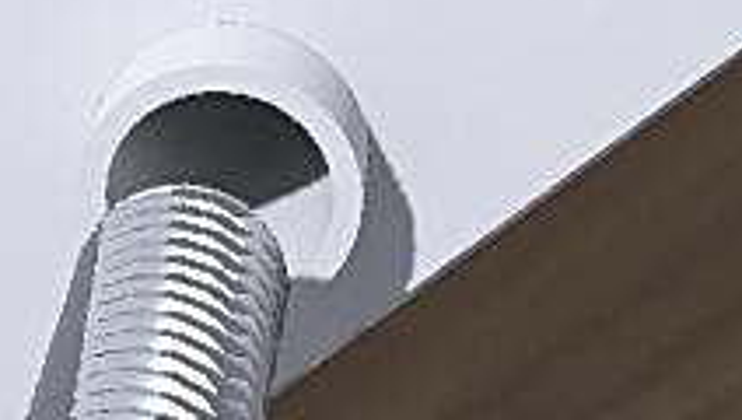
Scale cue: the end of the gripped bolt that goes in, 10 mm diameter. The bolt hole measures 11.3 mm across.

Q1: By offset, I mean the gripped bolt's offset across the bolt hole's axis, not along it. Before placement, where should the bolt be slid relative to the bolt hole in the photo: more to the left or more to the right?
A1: It should be slid more to the right.
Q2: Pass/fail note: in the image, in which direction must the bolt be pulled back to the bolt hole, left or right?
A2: Right
